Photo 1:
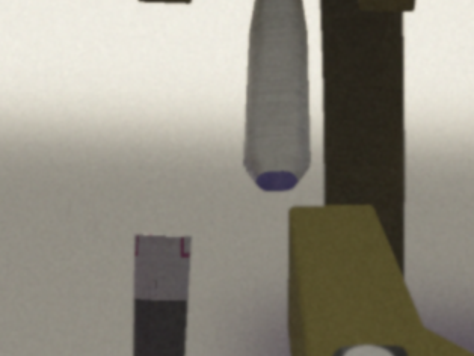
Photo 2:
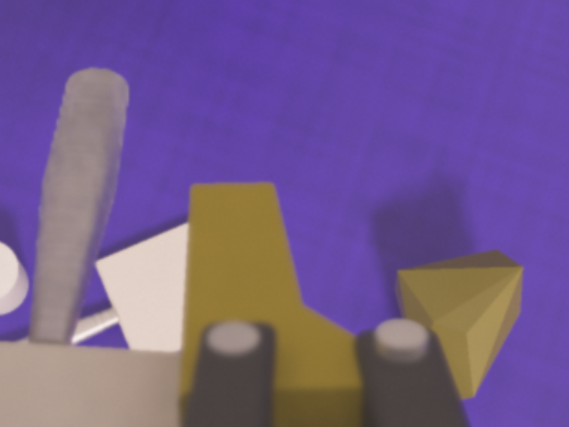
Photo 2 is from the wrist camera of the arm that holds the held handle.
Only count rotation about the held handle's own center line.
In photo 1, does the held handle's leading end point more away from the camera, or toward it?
Toward
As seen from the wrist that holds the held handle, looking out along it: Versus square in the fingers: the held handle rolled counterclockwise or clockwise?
Clockwise
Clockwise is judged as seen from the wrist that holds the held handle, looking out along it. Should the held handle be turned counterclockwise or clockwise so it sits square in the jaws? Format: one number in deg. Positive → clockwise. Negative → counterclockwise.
-6.1
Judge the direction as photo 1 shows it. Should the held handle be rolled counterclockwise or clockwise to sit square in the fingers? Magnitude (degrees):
Clockwise, 6.1°
